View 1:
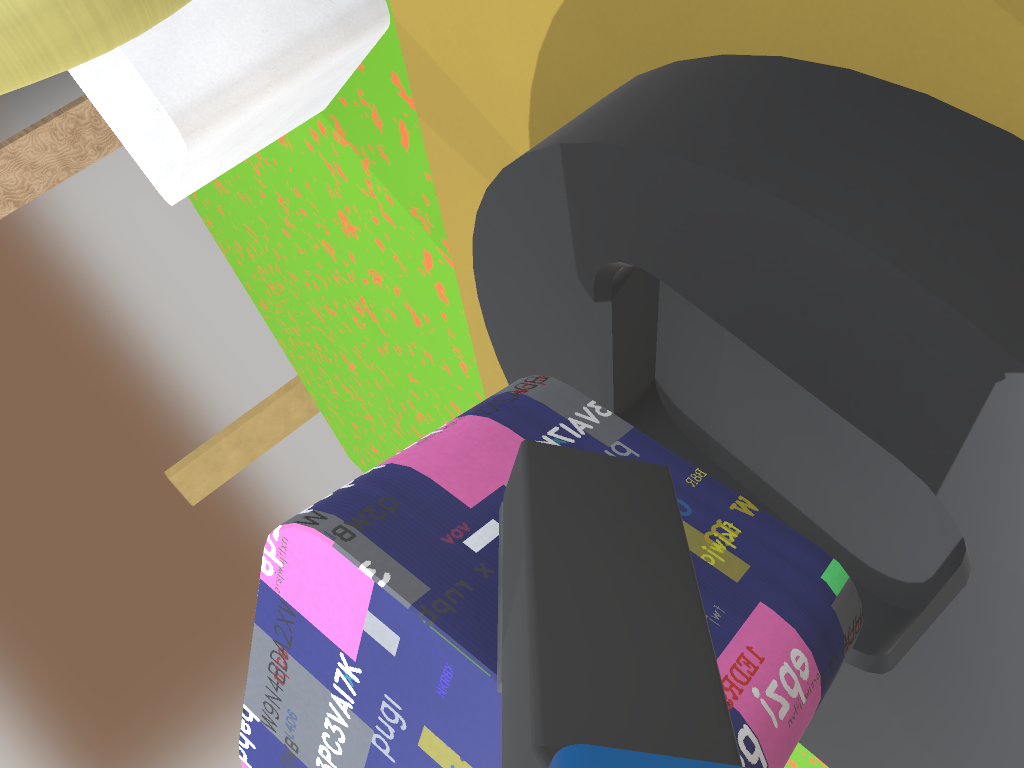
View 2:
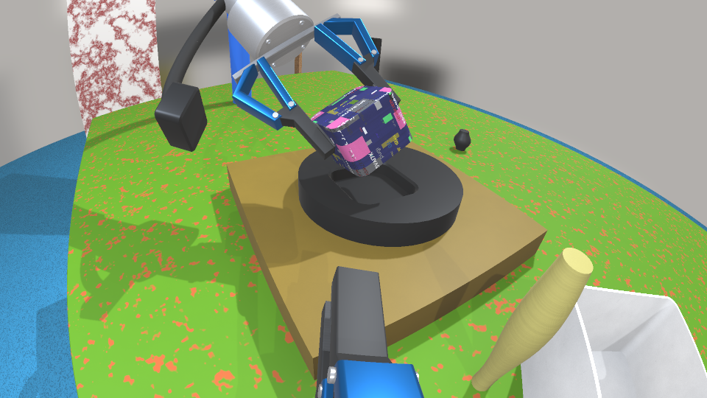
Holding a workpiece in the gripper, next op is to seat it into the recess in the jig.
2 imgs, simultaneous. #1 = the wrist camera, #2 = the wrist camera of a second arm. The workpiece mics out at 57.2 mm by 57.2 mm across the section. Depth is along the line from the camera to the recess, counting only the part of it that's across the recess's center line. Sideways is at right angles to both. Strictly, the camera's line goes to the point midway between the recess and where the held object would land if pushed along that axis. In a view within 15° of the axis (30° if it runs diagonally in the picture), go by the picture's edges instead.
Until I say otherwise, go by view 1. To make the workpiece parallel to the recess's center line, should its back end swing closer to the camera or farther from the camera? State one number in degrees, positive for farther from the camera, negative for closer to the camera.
30
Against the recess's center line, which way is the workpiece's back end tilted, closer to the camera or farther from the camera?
Closer
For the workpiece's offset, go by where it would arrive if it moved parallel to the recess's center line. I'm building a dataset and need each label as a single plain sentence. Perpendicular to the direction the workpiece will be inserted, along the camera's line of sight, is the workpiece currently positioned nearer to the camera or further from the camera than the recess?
It is positioned nearer to the camera.
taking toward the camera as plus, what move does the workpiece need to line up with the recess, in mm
-4 mm
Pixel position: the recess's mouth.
(743, 480)
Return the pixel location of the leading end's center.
(620, 601)
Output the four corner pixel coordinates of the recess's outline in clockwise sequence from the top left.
(600, 243), (983, 535), (864, 681), (607, 449)
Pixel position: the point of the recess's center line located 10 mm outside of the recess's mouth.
(700, 520)
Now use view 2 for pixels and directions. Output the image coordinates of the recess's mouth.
(372, 179)
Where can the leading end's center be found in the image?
(372, 149)
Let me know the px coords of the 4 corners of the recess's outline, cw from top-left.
(325, 170), (381, 160), (422, 189), (360, 205)
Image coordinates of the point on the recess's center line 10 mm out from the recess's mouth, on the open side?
(374, 169)
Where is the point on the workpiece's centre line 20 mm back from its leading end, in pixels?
(362, 130)
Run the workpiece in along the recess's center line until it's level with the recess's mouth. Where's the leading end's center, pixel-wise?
(368, 179)
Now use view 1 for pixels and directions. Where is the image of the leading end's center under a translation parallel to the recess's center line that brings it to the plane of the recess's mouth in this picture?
(754, 478)
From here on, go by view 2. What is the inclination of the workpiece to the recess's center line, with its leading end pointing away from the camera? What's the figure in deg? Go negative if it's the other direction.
10
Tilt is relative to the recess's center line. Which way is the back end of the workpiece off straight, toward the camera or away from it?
Toward the camera, by 10°.
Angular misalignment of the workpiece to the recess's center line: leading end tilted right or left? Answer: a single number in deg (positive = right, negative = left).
29
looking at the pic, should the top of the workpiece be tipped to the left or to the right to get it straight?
right
